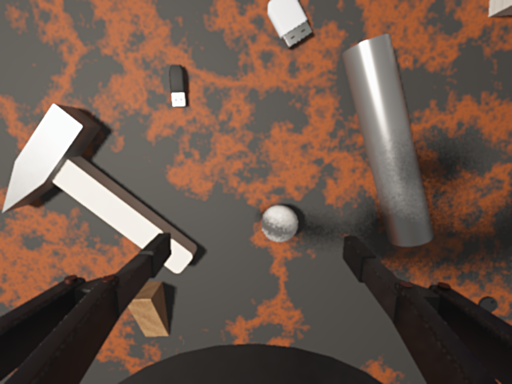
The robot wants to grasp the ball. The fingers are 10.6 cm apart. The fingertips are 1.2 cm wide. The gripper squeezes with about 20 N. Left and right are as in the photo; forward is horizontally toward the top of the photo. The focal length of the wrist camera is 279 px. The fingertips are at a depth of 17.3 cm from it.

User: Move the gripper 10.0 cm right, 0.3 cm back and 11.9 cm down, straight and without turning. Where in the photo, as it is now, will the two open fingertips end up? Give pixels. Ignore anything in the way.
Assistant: (302, 203) and (405, 205)

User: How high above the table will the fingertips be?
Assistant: 0.8 cm

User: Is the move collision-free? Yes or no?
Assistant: No

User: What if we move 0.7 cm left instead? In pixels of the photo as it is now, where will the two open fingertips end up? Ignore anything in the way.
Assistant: (159, 244) and (330, 247)

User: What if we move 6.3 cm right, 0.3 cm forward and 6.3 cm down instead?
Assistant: (269, 212) and (396, 214)
